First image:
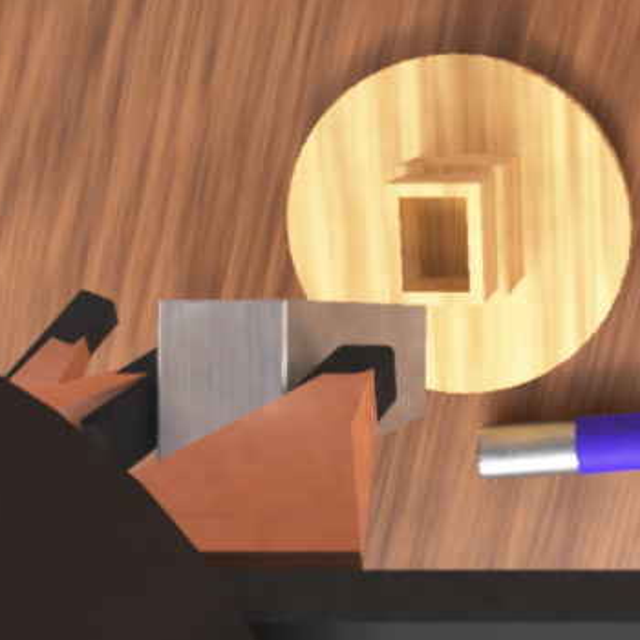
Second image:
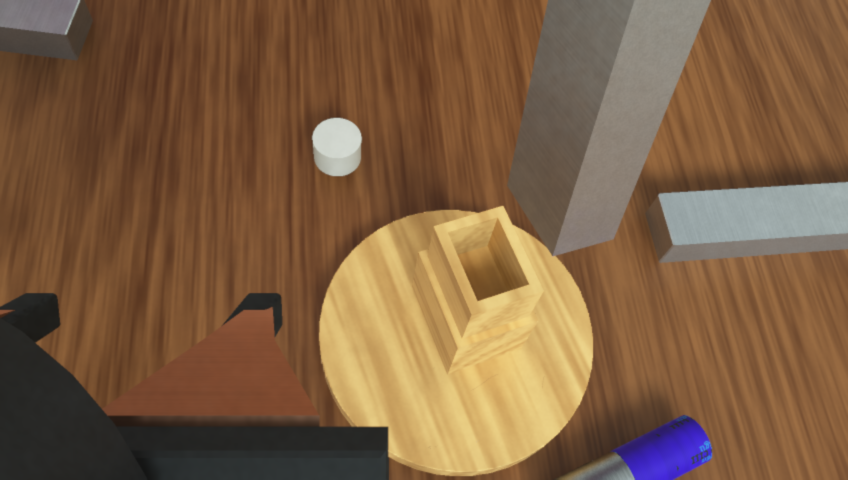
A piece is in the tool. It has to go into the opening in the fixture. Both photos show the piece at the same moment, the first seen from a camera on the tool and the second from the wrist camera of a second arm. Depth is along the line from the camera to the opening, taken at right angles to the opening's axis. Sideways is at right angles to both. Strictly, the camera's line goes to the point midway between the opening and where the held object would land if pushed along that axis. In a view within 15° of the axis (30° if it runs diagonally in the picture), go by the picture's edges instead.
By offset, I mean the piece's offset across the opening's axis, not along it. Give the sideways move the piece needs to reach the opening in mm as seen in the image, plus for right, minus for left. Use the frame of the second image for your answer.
-10.3 mm
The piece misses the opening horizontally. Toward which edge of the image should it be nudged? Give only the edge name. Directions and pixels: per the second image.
left
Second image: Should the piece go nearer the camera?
No
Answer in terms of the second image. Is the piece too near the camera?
Yes
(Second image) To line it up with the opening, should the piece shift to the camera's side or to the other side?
the other side
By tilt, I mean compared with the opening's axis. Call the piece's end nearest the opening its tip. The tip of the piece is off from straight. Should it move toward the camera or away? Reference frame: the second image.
away
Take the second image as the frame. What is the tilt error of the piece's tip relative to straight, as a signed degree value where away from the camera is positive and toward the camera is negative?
-12°
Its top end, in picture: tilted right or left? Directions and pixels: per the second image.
left
